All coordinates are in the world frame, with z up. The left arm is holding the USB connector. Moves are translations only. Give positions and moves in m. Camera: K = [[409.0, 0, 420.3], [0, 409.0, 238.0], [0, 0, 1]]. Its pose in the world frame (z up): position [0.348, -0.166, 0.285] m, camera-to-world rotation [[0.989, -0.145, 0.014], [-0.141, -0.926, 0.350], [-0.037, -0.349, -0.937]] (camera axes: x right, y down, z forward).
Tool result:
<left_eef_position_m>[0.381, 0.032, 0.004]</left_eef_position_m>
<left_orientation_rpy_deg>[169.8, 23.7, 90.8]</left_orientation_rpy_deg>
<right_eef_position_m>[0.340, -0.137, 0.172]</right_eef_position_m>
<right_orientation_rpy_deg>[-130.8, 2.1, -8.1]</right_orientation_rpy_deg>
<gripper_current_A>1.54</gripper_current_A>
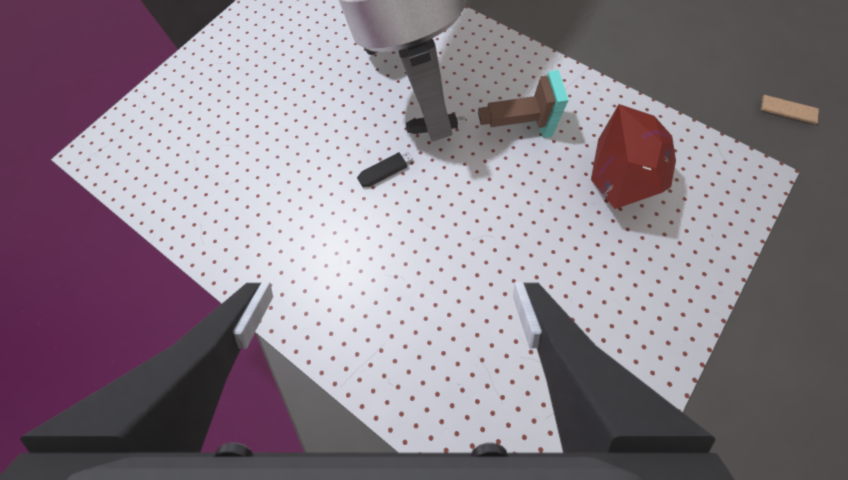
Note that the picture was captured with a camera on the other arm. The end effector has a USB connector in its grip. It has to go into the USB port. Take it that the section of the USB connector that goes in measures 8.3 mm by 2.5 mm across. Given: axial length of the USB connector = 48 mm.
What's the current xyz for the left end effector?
[0.381, 0.032, 0.004]
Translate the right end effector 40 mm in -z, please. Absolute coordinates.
[0.340, -0.137, 0.132]
